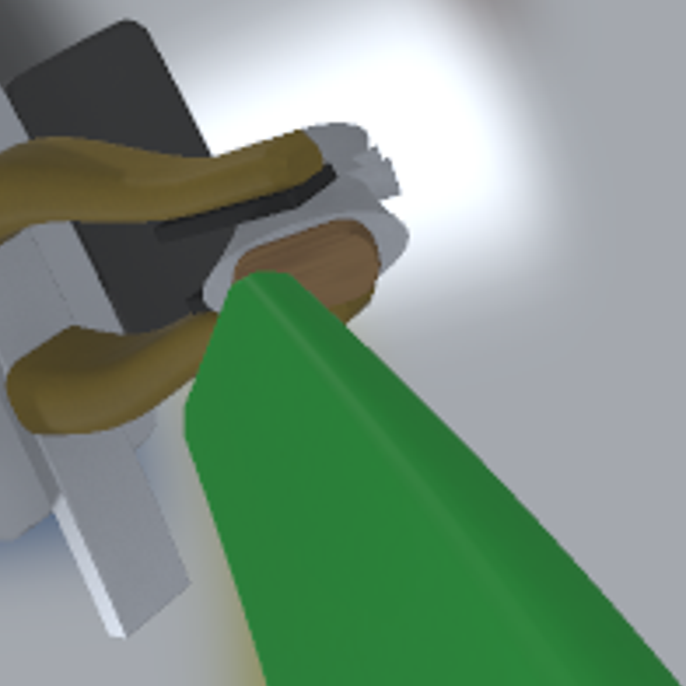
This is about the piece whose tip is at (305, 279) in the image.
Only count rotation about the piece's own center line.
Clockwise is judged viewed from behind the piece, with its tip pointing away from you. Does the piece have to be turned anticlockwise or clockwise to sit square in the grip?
clockwise
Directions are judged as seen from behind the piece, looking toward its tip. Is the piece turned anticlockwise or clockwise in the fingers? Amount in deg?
anticlockwise, 4 deg
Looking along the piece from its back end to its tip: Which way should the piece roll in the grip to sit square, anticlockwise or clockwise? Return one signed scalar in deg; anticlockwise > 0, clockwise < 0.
-4
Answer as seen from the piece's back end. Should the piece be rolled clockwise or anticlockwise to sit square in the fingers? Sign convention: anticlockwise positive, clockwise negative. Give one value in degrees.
-4
